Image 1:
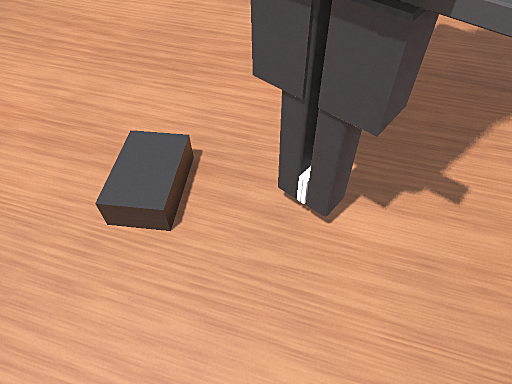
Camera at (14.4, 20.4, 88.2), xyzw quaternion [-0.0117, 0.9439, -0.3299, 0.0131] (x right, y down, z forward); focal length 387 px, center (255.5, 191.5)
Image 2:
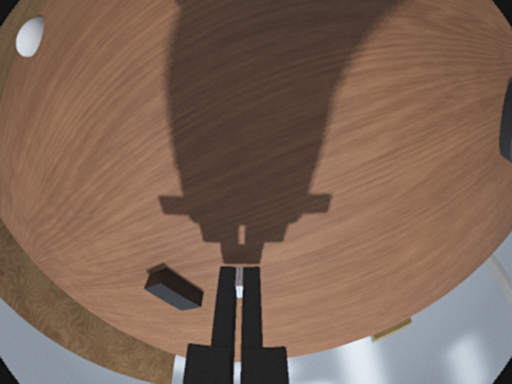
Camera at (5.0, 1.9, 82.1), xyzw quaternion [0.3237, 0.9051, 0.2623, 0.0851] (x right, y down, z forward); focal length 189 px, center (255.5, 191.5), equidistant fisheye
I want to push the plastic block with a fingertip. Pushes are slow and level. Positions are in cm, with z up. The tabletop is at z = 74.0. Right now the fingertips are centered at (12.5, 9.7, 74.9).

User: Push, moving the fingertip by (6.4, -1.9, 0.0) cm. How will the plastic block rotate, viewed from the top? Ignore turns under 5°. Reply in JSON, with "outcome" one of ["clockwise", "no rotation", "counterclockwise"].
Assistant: {"outcome": "counterclockwise"}

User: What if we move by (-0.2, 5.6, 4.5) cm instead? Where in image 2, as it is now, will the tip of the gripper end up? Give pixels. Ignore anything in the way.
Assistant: (292, 347)

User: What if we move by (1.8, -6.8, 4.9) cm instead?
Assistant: (102, 295)

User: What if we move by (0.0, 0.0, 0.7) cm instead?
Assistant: (240, 281)
